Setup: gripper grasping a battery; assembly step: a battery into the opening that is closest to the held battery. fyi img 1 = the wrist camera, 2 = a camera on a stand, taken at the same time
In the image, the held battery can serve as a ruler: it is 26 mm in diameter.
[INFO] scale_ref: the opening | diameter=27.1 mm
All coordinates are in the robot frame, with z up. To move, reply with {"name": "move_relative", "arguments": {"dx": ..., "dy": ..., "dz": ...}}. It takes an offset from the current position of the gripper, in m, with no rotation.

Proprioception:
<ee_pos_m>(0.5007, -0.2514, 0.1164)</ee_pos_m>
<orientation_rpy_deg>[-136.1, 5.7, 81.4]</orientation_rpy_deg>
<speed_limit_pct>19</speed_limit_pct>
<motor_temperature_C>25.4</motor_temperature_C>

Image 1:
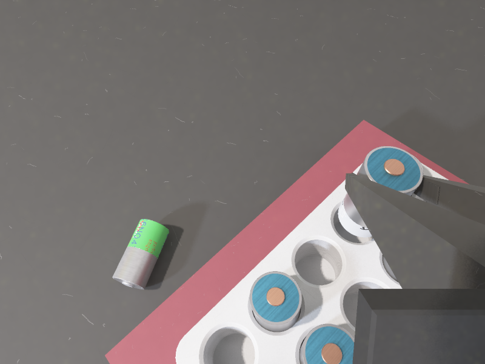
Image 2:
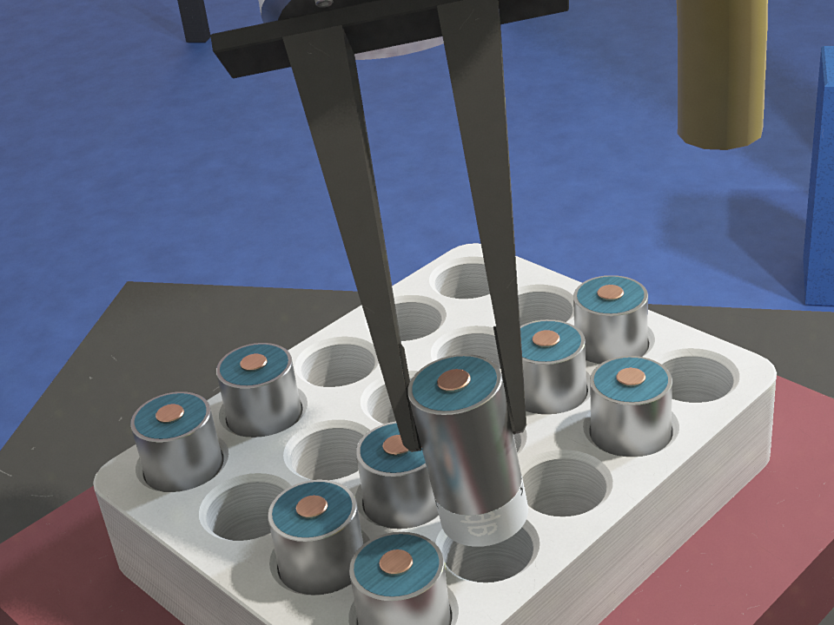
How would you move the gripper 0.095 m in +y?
{"name": "move_relative", "arguments": {"dx": 0.0000, "dy": 0.0950, "dz": 0.0000}}
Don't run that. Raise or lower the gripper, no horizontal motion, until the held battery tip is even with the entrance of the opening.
{"name": "move_relative", "arguments": {"dx": 0.0000, "dy": 0.0000, "dz": -0.0099}}
